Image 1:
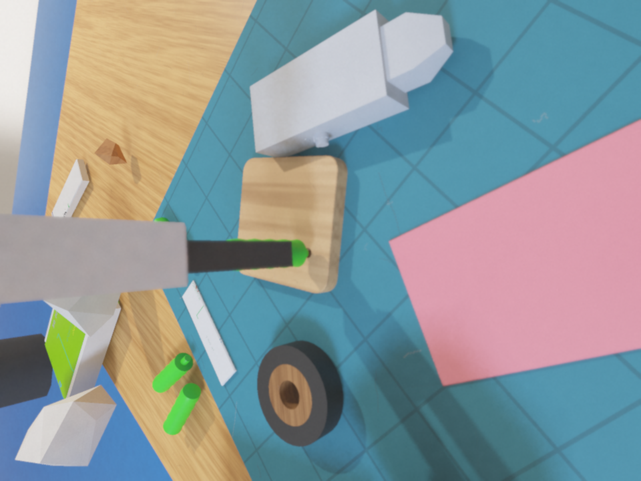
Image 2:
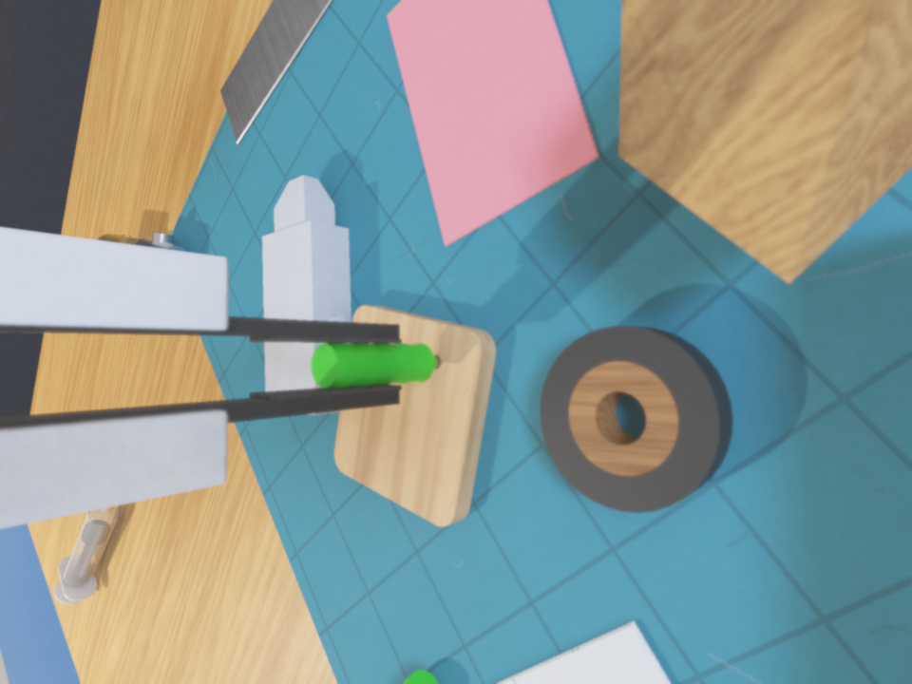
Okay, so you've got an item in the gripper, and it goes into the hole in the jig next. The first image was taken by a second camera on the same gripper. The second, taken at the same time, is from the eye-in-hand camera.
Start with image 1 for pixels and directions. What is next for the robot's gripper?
It's lined up and straight, so push it straight in.
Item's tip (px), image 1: (304, 253)
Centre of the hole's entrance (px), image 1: (307, 252)
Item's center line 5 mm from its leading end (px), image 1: (296, 253)
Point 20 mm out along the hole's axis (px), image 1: (272, 253)
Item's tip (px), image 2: (432, 362)
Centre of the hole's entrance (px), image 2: (435, 362)
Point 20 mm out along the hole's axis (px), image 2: (386, 363)
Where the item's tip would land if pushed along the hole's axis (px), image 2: (435, 362)
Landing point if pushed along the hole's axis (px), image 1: (307, 252)
